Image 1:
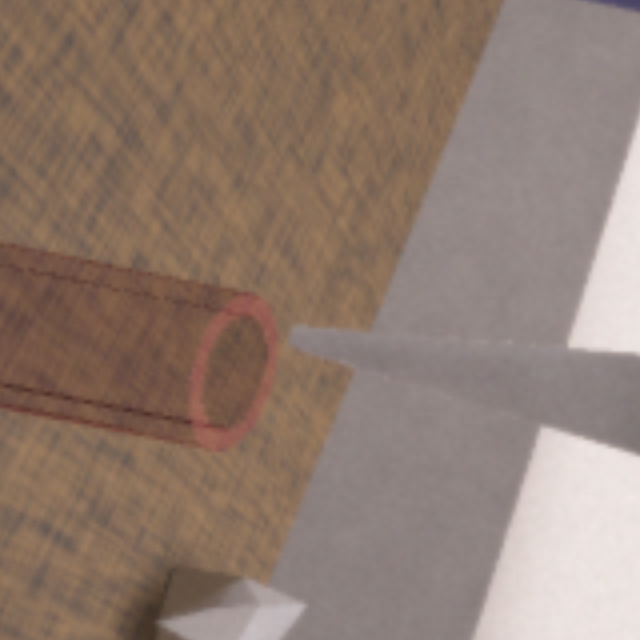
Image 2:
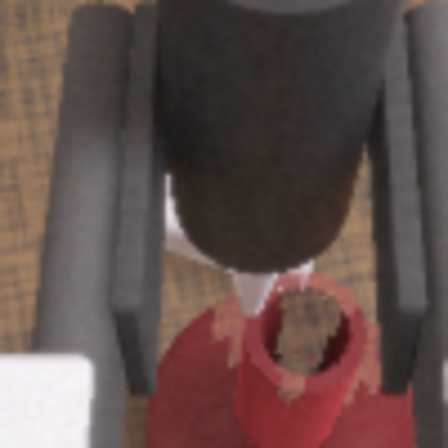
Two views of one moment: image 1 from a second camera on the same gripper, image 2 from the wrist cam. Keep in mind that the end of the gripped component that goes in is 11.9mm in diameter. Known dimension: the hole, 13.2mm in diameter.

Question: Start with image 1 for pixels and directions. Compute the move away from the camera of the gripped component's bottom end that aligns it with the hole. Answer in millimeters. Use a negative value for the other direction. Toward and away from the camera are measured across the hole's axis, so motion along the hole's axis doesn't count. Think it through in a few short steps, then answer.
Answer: Image 1: tip at (294, 336), hole at (236, 372)
Image 2: tip at (251, 308), hole at (305, 330)
Let g be the gap along the axis, d the offset away from image 1's camera, and s the offset downward in image 1
s ≈ -5.1 mm
In image 1 it looks 4.4 mm out along the axis: 0.9 g + 0.44 d + 0.01 s = 4.4
In image 2 it looks -8.1 mm across the axis (right is positive): 0.65 d + 0.76 s = -8.1
Solving: g = 8.1 mm, d = -6.5 mm
Answer: 6.5

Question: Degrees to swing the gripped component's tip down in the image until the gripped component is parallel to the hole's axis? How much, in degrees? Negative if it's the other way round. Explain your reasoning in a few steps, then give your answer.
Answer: Tip at (294, 336)
30 mm back along its center line: (572, 390)
If it were straight, that would be at (572, 393)
The difference has a component of 3.0 px up in the image
At about 9.28 px/mm, that's 3.0 / 9.28 = 0.3 mm
Its rear end leans asin(0.3 / 30) = 1° that way, so its tip points down in the image
Answer: -1

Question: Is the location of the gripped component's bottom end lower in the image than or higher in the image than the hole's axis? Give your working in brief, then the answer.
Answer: Tip at (294, 336), hole at (236, 372)
Gap along the axis ≈ 8.2 mm
Pushed straight in, it lands at (216, 321)
Its miss has a component of 46.4 px up in the image
Scale that way ≈ 9.18 px/mm
Offset = 46.4 / 9.18 = 5.1 mm
Answer: Higher

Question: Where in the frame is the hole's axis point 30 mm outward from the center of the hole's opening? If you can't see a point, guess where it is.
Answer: (502, 426)

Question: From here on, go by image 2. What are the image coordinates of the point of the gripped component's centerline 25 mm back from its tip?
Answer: (256, 244)

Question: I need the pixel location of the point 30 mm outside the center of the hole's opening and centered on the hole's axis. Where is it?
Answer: (324, 259)

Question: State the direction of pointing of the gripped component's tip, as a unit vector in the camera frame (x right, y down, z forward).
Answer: [-0.04, 0.49, 0.87]

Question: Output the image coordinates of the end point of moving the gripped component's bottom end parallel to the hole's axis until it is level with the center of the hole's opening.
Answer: (249, 325)
